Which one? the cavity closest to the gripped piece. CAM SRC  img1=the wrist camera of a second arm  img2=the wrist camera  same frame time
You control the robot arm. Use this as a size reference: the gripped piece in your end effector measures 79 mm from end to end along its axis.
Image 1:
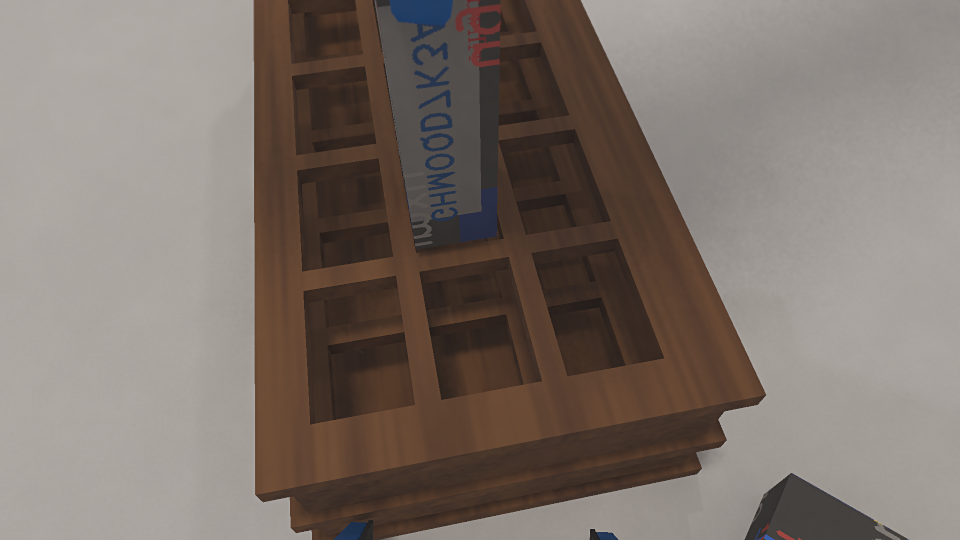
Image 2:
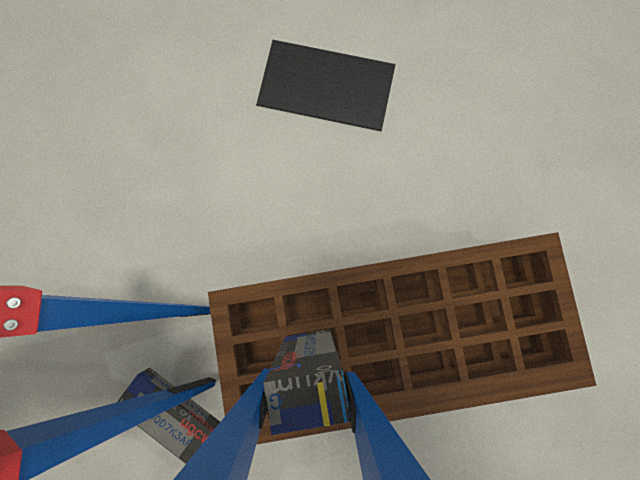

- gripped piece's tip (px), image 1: (446, 195)
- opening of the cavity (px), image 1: (449, 194)
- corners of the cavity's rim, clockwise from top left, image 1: (399, 155), (478, 143), (503, 238), (415, 253)
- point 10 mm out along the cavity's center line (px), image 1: (446, 162)
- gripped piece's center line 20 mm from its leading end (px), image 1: (440, 124)
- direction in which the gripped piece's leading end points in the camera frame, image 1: [0.01, 0.55, 0.83]
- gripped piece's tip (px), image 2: (310, 347)
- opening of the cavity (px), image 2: (314, 347)
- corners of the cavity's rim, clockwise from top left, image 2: (288, 335), (335, 327), (341, 359), (293, 367)
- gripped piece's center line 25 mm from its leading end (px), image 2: (309, 358)
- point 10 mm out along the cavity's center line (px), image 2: (314, 351)
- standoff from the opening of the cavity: 2.8 mm
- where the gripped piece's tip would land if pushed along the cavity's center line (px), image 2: (310, 346)
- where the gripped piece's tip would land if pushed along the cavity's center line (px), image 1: (446, 203)
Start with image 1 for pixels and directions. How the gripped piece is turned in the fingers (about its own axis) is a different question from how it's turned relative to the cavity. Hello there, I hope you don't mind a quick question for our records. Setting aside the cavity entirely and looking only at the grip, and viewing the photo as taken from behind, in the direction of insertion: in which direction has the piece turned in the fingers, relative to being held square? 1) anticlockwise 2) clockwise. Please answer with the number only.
1
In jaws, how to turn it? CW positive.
+12°
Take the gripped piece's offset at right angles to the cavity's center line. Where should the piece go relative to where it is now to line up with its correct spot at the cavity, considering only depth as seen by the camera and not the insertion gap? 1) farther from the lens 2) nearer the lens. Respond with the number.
1
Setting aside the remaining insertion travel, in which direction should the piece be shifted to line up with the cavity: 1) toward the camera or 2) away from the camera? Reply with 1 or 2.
2
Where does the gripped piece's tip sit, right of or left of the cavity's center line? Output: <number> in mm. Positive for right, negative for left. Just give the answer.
-0.6
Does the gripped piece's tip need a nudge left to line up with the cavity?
no
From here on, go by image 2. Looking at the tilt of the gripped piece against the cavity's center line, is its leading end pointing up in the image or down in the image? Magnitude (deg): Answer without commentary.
0 degrees
